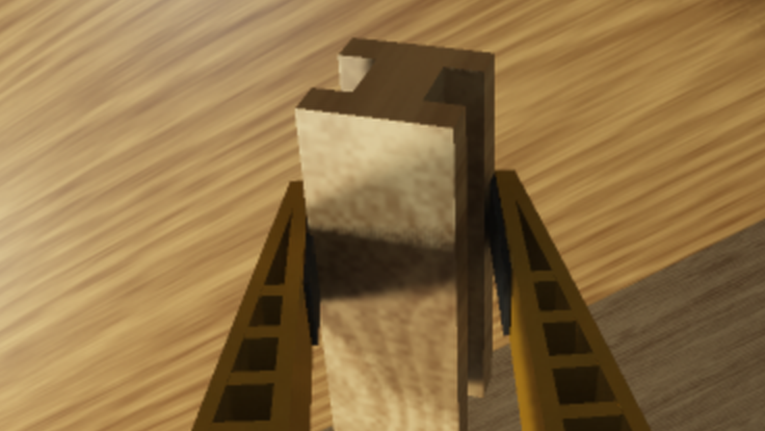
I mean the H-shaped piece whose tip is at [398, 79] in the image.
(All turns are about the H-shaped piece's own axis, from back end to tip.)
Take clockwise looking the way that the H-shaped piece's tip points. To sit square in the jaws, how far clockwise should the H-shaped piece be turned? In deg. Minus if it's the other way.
20

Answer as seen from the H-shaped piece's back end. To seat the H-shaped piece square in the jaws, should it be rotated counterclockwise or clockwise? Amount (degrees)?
Clockwise, 20°
